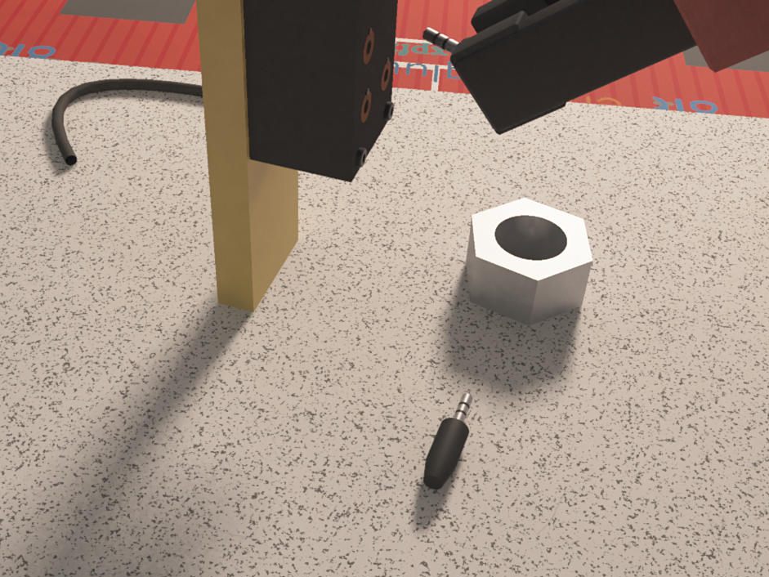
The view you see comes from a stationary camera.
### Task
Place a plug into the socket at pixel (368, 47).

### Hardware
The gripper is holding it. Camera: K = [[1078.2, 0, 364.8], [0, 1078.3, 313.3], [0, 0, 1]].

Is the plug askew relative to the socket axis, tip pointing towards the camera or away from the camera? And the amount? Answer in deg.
Away, 23°

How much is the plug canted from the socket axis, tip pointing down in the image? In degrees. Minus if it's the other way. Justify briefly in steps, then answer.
Tip at (425, 33)
10 mm back along its center line: (452, 47)
If it were straight, that would be at (460, 39)
The difference has a component of 8.6 px down in the image
At about 3.78 px/mm, that's 8.6 / 3.78 = 2.3 mm
Its tail end leans asin(2.3 / 10) = 13° that way, so its tip points up in the image
=> -13

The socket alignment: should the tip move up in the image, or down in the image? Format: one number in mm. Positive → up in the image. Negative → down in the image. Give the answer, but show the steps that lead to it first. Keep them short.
Tip at (425, 33), socket at (368, 47)
Gap along the axis ≈ 13.3 mm
Pushed straight in, it lands at (379, 24)
Its miss has a component of 25.1 px up in the image
Scale that way ≈ 3.72 px/mm
Offset = 25.1 / 3.72 = 6.7 mm
=> -6.7

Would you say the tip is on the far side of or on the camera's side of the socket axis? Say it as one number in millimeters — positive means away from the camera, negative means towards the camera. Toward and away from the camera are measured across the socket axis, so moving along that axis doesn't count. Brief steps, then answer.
Tip at (425, 33), socket at (368, 47)
Gap along the axis ≈ 13.3 mm
Pushed straight in, it lands at (379, 24)
Its miss has a component of 6.6 px away from the camera
Scale that way ≈ 0.92 px/mm
Offset = 6.6 / 0.92 = 7.2 mm
=> 7.2
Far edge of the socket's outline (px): (370, 47)
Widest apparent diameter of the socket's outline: 15 px
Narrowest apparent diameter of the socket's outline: 4 px
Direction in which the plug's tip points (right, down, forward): [-0.71, -0.51, 0.49]
